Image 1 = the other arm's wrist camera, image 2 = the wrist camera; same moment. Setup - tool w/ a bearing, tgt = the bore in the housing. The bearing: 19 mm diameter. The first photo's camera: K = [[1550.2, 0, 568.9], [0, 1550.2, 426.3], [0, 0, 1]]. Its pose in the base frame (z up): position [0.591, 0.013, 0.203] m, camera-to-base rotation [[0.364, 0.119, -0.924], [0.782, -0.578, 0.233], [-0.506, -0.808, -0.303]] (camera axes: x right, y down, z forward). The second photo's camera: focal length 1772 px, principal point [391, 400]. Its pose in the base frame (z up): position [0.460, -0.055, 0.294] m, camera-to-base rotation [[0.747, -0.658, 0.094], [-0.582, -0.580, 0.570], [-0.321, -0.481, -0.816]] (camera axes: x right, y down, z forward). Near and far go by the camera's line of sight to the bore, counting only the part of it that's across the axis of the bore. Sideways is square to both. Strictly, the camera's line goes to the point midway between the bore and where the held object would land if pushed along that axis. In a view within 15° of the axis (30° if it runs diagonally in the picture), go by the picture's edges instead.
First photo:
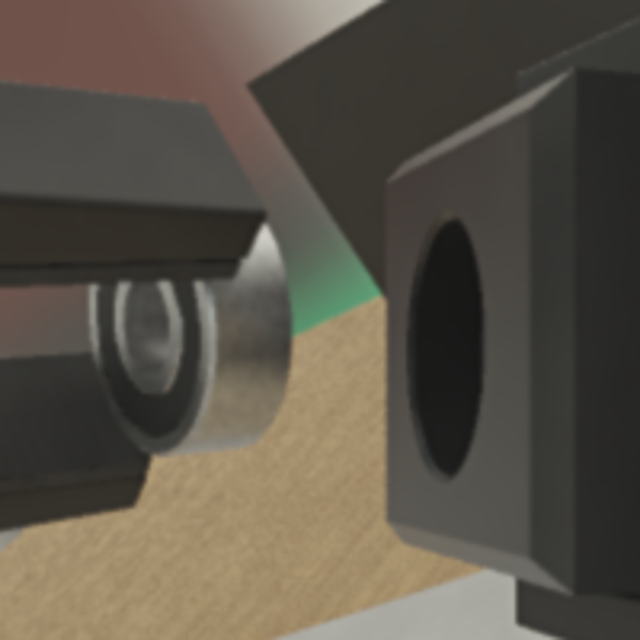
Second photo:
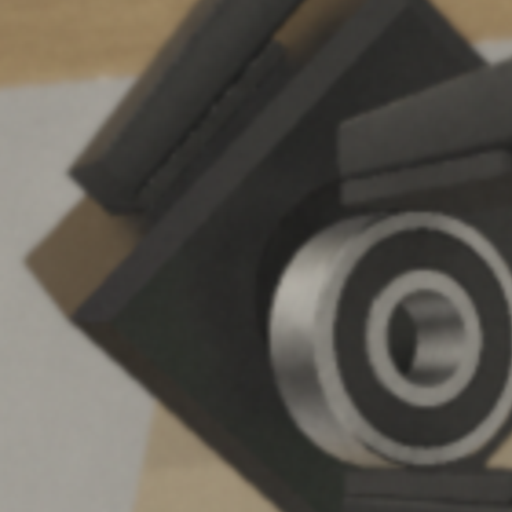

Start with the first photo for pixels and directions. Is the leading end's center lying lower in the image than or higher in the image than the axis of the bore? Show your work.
Leading end at [224, 321], bore at [442, 348]
Gap along the axis ≈ 15.7 mm
Pushed straight in, it lands at [428, 326]
Its miss has a component of 21.6 px toward the top of the picture
Scale that way ≈ 13.07 px/mm
Offset = 21.6 / 13.07 = 1.7 mm
=> higher
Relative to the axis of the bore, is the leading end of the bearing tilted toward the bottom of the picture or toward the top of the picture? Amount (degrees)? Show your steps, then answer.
Leading end at [224, 321]
10 mm back along its center line: [96, 328]
If it were straight, that would be at [83, 317]
The difference has a component of 10.5 px toward the bottom of the picture
At about 14.17 px/mm, that's 10.5 / 14.17 = 0.7 mm
Its tail end leans asin(0.7 / 10) = 4° that way, so its leading end points toward the top of the picture
=> 4 degrees up
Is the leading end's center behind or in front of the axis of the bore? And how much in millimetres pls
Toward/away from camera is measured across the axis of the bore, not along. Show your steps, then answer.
The first photo: leading end at [224, 321], bore at [442, 348]
The second photo: leading end at [378, 341], bore at [372, 293]
Let g be the gap along the axis, d the offset away from the first photo's camera, and s the offset downward in the first photo
s ≈ -1.7 mm
In the first photo it looks 16.1 mm out along the axis: 0.96 g + 0.29 d = 16.1
In the second photo it looks 3.0 mm across the axis (down is positive): 0.94 d + 0.35 s = 3.0
Solving: g = 15.6 mm, d = 3.8 mm
=> 3.8 mm behind
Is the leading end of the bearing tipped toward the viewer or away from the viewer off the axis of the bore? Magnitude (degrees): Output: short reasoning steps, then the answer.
If it were straight, the bearing would be seen about 81° from end-on
It's seen about 61° from end-on
Its tail end leans 81 - 61 = 20° toward the viewer, so its leading end points away from the viewer
=> 20 degrees away
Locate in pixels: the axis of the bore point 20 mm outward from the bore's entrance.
[171, 342]
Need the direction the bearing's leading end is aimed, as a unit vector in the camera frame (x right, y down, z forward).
[0.75, -0.10, 0.66]
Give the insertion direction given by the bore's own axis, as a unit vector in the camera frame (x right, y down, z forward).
[0.93, 0.00, 0.37]
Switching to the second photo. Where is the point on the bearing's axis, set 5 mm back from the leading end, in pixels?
[416, 338]
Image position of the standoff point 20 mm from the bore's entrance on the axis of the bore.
[446, 329]
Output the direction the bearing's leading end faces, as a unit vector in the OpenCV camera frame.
[-0.56, 0.01, 0.83]
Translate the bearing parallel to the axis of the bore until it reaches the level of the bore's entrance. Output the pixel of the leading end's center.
[326, 311]
